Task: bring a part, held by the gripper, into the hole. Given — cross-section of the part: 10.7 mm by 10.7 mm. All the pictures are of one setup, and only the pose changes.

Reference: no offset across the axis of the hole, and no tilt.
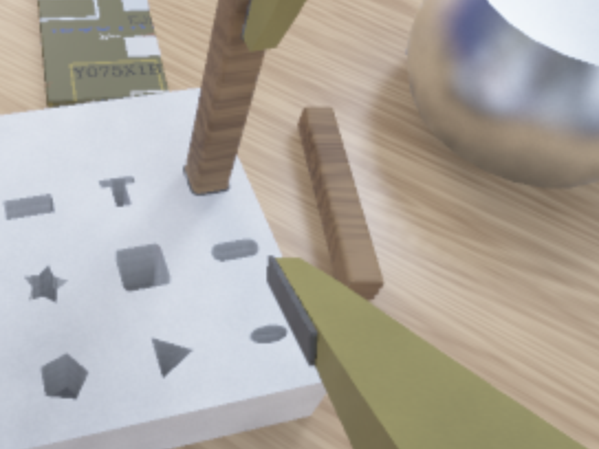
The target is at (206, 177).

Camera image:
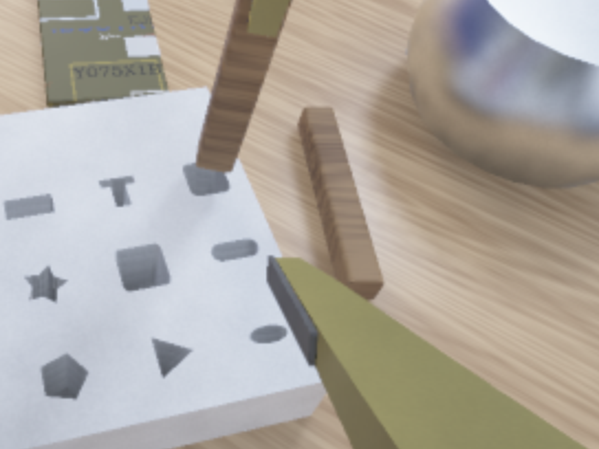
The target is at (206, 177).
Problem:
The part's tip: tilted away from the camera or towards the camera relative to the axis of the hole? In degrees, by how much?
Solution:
4° away

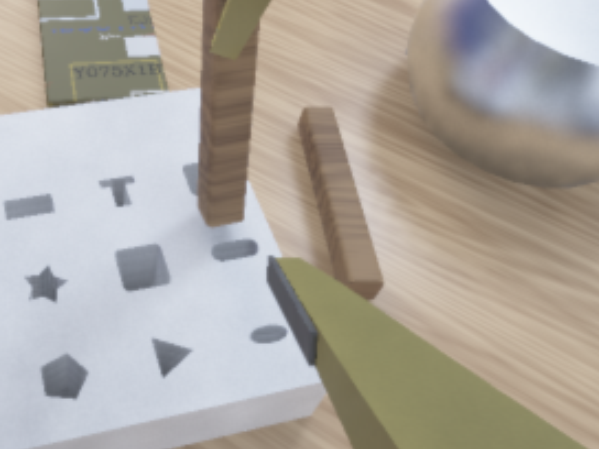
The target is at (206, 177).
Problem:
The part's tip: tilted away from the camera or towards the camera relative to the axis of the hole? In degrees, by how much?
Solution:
12° towards

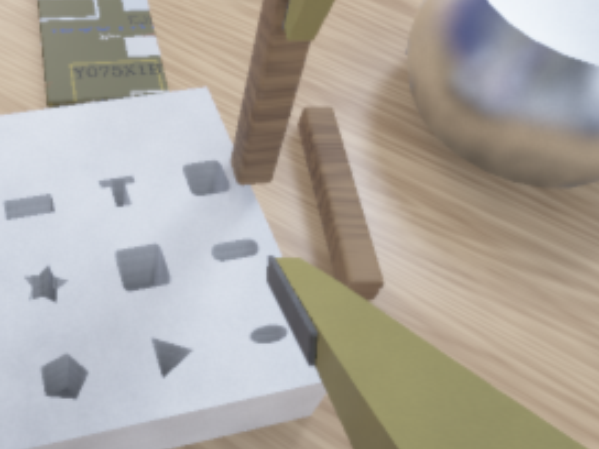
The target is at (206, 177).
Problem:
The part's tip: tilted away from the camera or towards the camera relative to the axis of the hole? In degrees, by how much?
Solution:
0°
